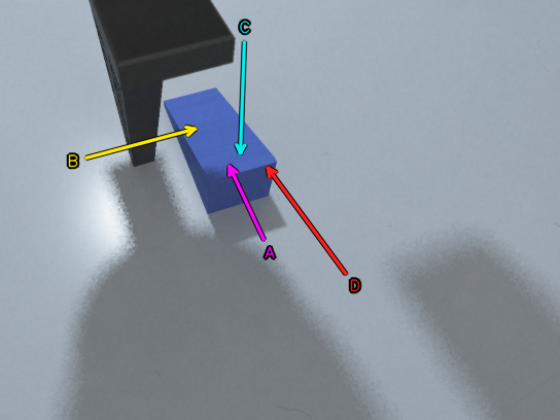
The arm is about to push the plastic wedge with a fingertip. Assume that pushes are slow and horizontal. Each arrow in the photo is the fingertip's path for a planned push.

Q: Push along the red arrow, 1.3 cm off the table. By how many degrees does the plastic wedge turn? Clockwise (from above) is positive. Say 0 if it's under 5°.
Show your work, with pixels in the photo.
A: The push goes from (345, 273) to (267, 168).
In the photo, it goes mostly up.
The center of mass is at (219, 149). Projected to the push's height, it's at (219, 140).
The push's line passes right of the center of mass.
Pushing up, right of the center of mass, turns it counterclockwise.
Answer: -7
